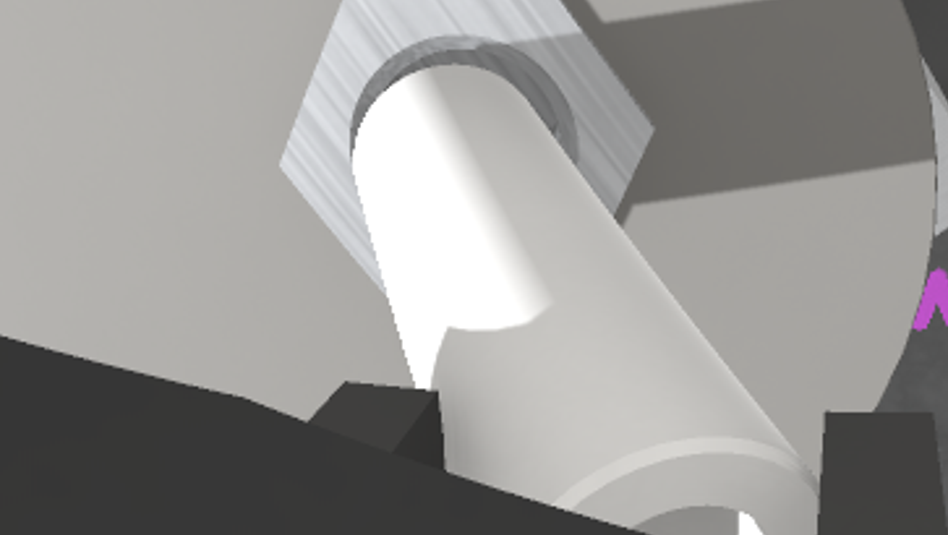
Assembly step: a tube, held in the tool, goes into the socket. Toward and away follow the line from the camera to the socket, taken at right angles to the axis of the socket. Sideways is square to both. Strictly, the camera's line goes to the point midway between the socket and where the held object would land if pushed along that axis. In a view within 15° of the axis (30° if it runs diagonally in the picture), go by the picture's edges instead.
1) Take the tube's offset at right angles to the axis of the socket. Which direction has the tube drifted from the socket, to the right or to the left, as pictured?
It has drifted to the left.
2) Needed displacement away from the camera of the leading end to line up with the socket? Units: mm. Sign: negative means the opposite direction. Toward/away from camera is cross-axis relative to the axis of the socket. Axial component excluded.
-0.4
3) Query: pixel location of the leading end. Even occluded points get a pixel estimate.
[449, 158]
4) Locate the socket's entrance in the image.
[463, 148]
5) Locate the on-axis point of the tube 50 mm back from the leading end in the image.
[583, 421]
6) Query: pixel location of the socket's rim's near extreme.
[490, 58]
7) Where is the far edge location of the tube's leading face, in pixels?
[426, 245]
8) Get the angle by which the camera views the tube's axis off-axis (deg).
23.7 degrees
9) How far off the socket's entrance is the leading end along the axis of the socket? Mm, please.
3.0 mm
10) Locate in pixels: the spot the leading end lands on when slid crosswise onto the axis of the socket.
[460, 157]
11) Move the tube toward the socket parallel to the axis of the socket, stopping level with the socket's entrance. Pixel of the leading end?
[452, 149]
